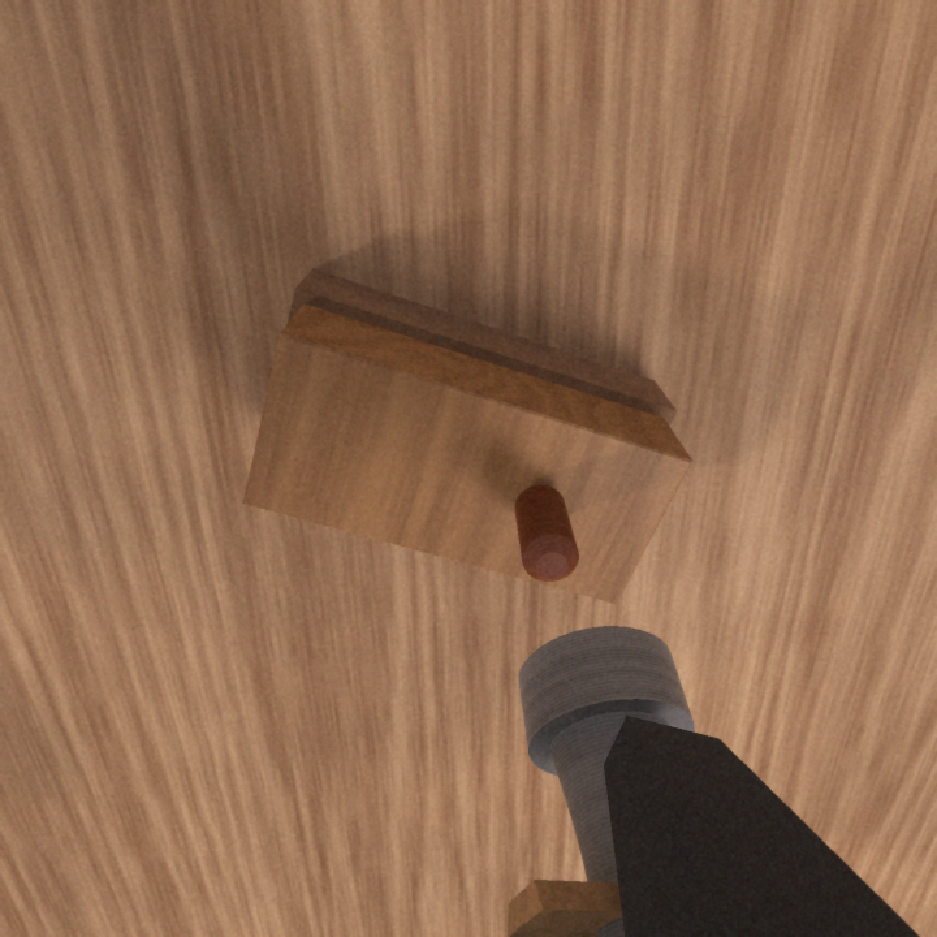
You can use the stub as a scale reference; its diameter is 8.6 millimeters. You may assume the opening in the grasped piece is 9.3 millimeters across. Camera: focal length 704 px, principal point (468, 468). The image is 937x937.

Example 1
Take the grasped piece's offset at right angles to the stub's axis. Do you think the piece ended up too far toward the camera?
Yes

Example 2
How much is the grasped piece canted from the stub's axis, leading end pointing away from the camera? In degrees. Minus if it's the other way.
-16

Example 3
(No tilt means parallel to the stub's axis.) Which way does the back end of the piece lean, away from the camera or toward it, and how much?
Away from the camera, 16 degrees.
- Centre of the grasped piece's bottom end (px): (594, 669)
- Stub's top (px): (552, 565)
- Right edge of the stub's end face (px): (567, 562)
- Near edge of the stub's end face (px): (549, 552)
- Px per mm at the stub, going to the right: 6.8
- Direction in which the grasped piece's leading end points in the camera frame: [-0.07, -0.67, 0.74]
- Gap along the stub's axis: 2.3 cm
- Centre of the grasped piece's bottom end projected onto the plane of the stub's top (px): (566, 558)
